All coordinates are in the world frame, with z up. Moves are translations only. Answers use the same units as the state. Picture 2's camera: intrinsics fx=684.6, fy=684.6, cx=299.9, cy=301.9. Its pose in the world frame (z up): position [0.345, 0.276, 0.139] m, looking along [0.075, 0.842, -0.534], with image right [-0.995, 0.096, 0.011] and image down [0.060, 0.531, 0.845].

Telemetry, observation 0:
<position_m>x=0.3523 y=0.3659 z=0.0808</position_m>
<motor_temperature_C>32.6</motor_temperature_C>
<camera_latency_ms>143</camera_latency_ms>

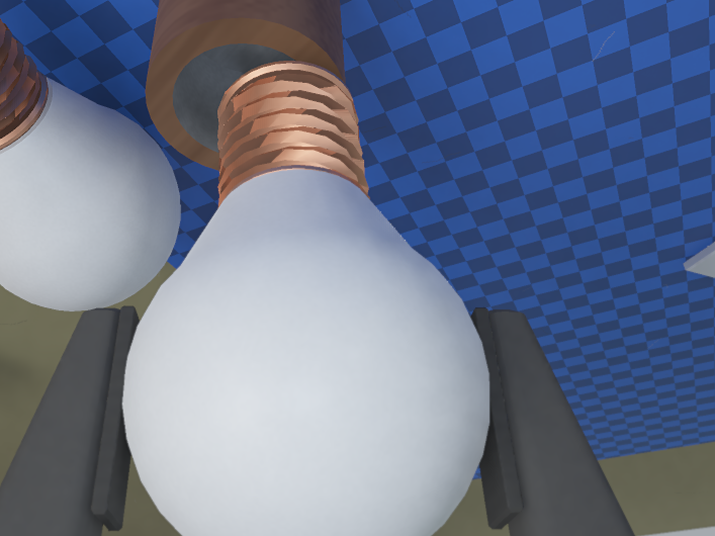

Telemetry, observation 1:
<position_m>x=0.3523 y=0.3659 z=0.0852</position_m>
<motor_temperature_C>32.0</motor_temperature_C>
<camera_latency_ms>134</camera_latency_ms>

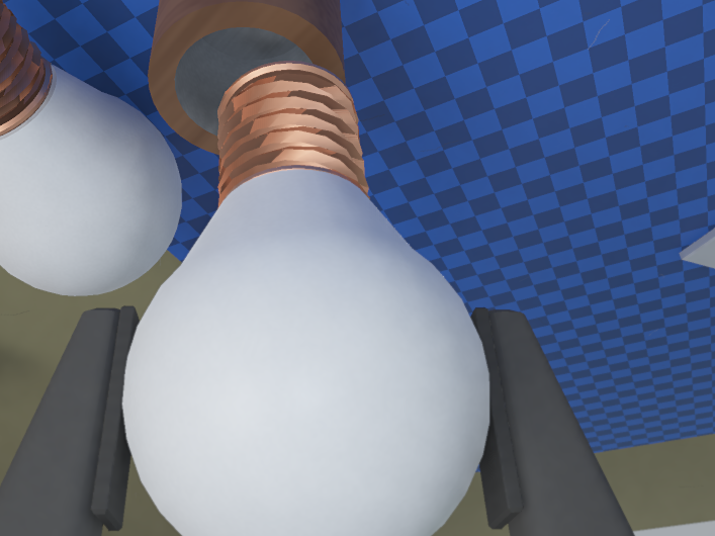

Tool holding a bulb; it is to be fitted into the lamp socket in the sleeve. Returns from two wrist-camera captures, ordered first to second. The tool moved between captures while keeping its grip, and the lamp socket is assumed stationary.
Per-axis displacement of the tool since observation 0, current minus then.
x=0.0000 y=0.0000 z=0.0044
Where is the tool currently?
x=0.3523 y=0.3659 z=0.0852
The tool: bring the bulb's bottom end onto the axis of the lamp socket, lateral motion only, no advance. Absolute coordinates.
x=0.3598 y=0.3648 z=0.0852
